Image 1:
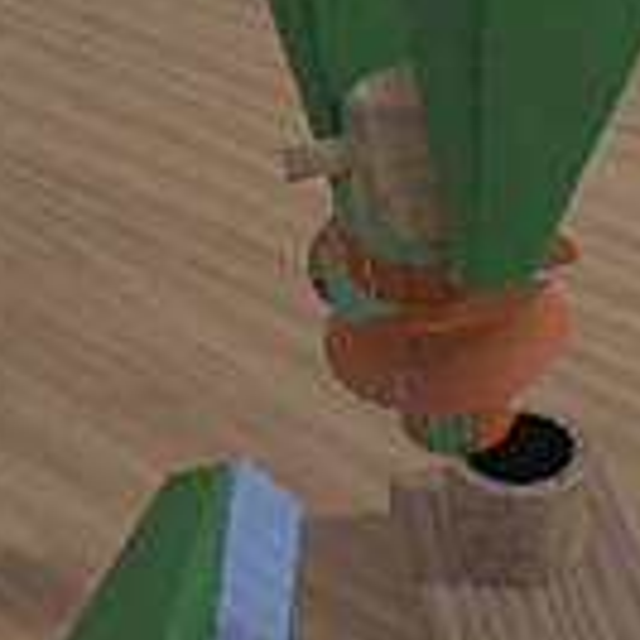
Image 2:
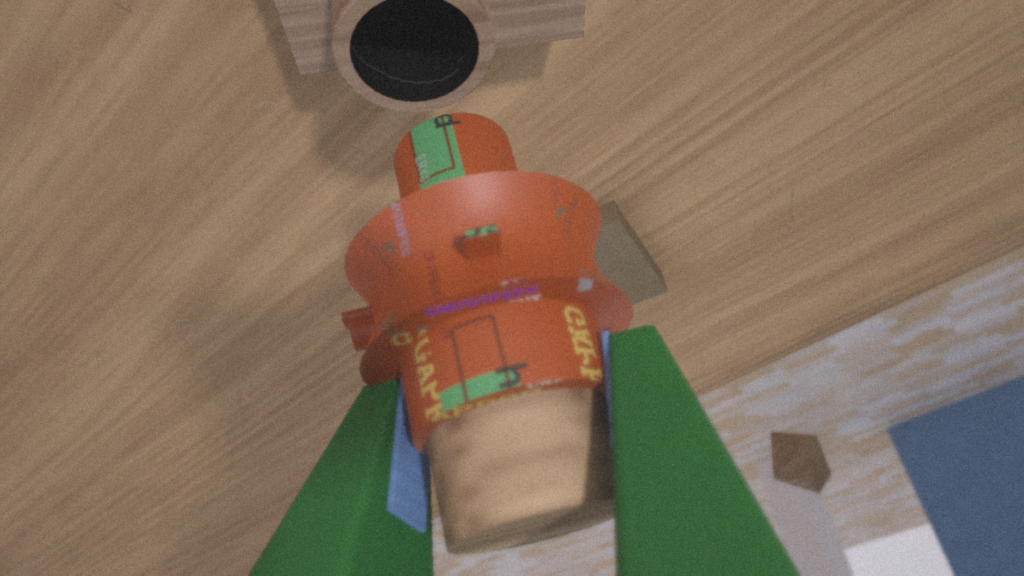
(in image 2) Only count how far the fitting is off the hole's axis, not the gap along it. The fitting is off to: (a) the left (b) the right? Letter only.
b
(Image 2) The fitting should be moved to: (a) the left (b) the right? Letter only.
a
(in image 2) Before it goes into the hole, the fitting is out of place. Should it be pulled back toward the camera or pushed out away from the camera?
Pulled back
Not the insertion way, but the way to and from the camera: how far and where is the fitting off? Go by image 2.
12.1 mm too far from the camera
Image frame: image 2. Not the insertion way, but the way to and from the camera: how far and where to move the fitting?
12.1 mm closer to the camera
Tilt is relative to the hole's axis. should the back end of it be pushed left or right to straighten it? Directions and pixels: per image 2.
left
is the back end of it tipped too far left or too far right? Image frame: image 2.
right
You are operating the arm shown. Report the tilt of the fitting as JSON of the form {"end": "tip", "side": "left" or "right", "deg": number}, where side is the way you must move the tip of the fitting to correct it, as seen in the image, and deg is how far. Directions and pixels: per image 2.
{"end": "tip", "side": "right", "deg": 5}
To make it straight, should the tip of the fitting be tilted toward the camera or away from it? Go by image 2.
The tip should be tilted 6° away from the camera.
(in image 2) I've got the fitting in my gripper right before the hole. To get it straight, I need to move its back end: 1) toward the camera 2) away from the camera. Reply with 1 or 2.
1
